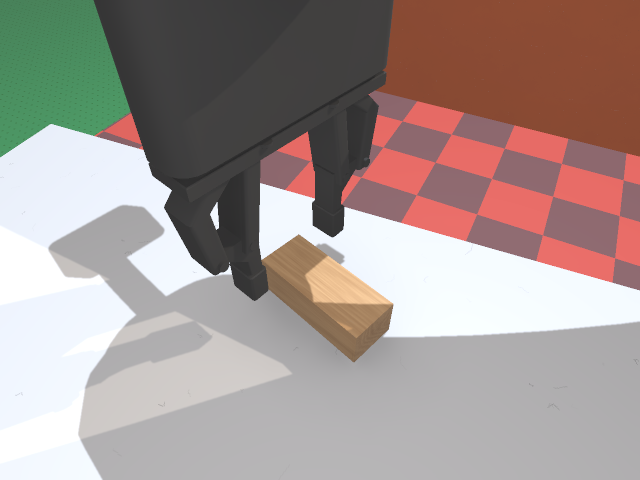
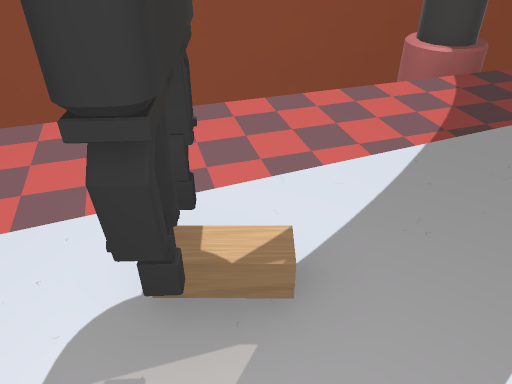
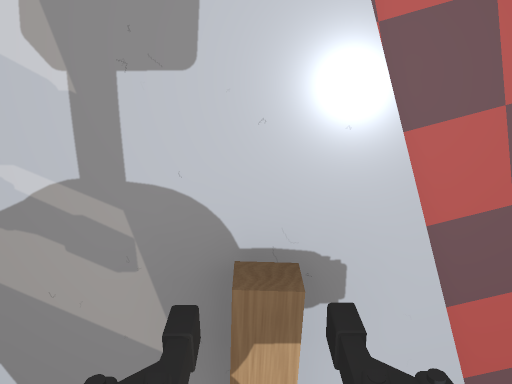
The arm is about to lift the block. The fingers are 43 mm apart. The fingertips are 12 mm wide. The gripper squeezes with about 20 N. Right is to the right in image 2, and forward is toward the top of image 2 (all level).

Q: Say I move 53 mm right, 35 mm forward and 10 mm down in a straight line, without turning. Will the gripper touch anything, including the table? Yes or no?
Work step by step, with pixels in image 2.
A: Path of the gripper's tip: (173, 240) to (291, 209)
Height above the table: 23 mm to 14 mm
After 19 mm, a finger hits the block at (226, 263).
Answer: Yes
